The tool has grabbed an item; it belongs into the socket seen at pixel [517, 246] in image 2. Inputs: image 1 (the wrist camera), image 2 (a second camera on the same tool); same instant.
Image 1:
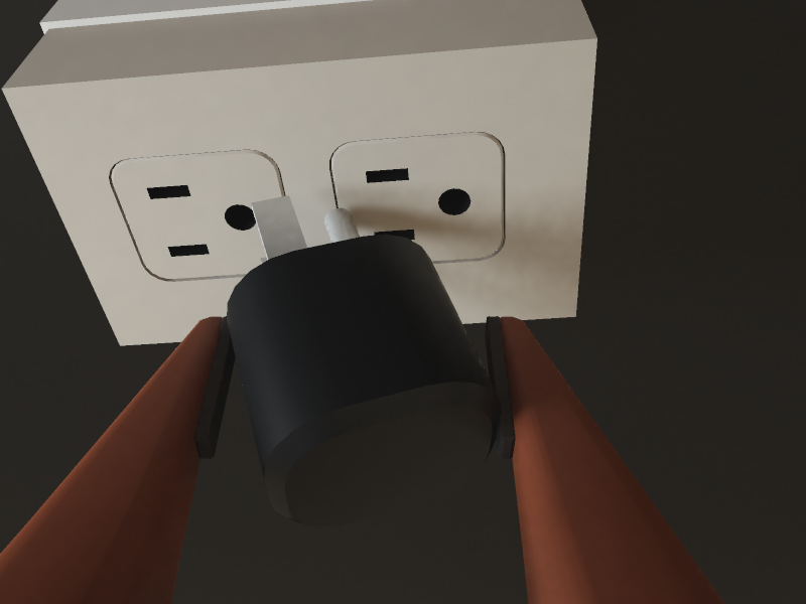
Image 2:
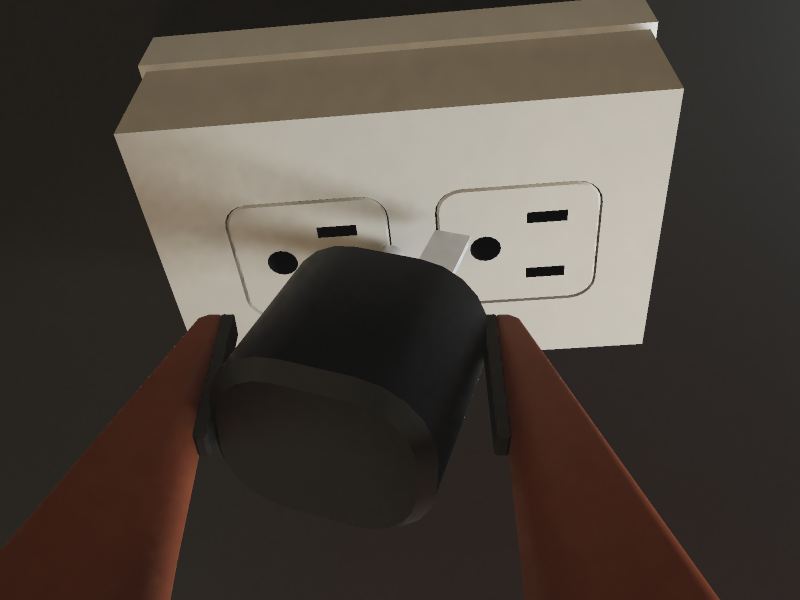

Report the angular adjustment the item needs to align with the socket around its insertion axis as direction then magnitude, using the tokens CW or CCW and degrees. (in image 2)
CCW 5

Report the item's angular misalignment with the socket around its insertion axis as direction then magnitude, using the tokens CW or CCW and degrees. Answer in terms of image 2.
CW 5

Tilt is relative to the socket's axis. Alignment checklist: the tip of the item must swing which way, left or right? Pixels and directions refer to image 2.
left

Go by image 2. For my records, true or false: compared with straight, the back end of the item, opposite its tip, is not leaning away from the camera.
True

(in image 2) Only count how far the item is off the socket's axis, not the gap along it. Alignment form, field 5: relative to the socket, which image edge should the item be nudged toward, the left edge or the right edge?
Right edge

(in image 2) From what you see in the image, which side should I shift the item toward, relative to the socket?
The right
